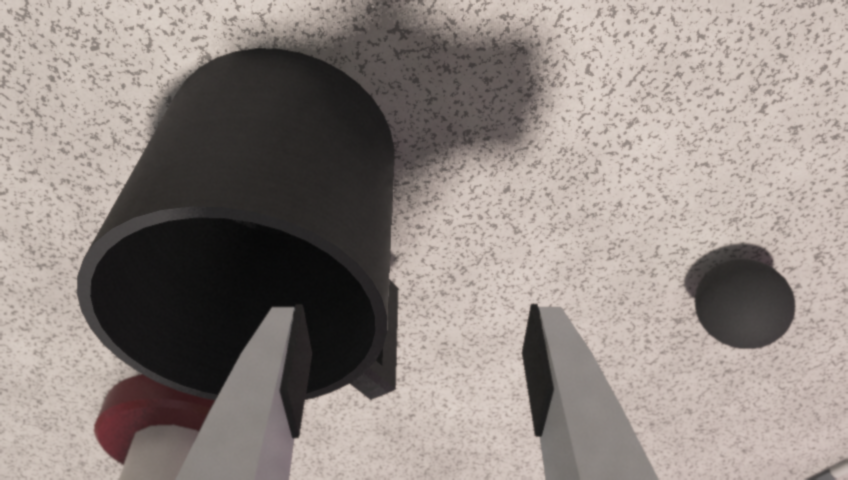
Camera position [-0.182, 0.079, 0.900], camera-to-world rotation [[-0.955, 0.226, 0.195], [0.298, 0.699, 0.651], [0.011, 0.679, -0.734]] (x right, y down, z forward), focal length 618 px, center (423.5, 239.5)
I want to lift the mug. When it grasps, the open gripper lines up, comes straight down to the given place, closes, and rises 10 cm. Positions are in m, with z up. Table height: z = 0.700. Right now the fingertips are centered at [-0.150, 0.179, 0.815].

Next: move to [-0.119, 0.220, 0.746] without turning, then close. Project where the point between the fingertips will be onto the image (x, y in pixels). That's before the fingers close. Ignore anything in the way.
[367, 261]

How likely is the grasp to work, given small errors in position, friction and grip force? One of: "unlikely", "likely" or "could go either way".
likely

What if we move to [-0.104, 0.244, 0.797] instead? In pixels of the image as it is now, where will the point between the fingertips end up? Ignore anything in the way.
[342, 433]

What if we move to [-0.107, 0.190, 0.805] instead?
[267, 356]
